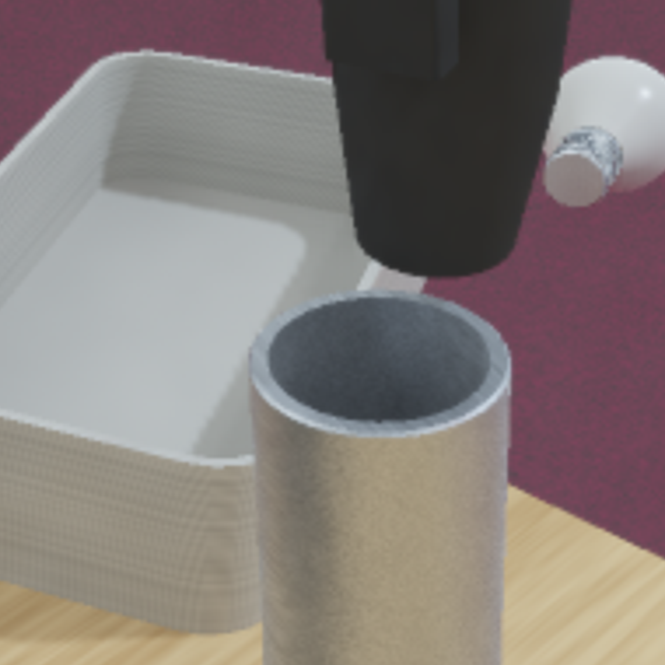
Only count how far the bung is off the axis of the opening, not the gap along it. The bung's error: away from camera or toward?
Away from the camera.
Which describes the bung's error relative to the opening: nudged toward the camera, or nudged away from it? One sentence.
It's nudged away from the camera.
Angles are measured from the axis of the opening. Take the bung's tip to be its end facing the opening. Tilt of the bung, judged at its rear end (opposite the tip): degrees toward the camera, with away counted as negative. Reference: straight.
2°
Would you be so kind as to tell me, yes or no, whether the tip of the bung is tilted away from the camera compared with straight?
Yes
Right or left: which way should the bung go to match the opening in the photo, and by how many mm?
Left, 6 mm
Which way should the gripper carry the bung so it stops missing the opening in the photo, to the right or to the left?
It should carry it to the left.
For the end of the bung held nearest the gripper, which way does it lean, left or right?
right
